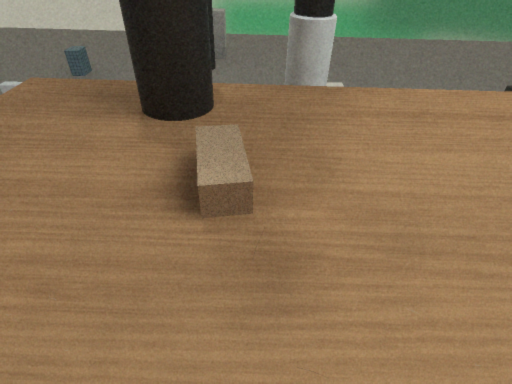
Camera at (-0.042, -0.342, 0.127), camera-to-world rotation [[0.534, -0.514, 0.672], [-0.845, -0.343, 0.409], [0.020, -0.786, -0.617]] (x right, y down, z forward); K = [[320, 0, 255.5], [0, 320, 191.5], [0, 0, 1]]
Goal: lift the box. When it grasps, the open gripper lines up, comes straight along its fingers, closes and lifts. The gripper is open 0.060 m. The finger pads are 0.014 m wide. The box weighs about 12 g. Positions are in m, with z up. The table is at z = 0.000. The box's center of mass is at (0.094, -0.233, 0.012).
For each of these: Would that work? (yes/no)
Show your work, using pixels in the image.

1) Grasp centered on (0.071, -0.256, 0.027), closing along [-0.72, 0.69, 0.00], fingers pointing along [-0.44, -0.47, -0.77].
Open fingertips: (173, 182) and (282, 169)
Their height above the table: 0.027 m
Way in: clear.
The fingers overlap it by 0.002 m from their tips.
Width at the pads: 0.029 m
Once gripped, the pads press on it head-on.
Weight: about 12 g
Center of mass: (221, 166)
The pads can hold that.
Answer: yes
